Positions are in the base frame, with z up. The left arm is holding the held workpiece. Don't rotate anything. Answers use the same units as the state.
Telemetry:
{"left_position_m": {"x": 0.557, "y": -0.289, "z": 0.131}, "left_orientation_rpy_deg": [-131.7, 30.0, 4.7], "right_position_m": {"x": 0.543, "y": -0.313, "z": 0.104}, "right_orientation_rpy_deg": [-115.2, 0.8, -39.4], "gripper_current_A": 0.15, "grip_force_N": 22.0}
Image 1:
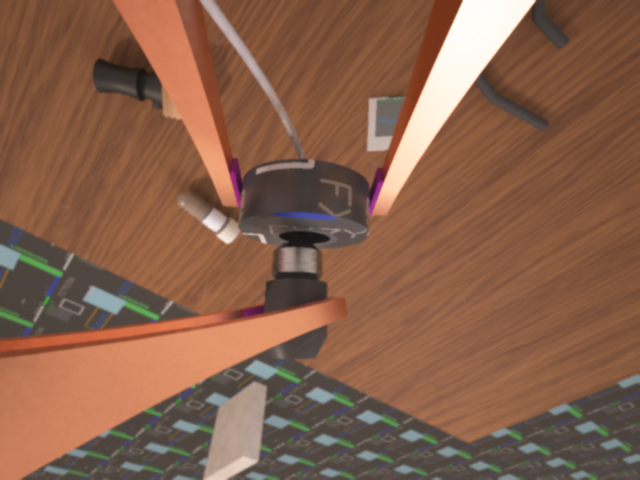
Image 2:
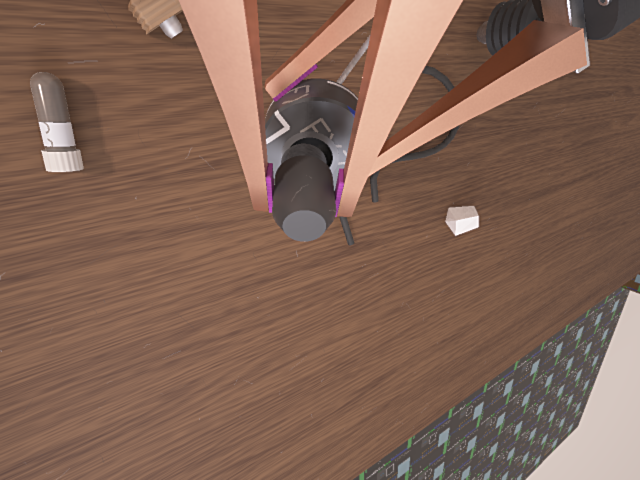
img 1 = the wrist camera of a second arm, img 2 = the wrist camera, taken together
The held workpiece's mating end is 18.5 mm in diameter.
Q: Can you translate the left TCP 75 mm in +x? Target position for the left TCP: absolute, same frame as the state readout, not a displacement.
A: {"x": 0.632, "y": -0.289, "z": 0.131}
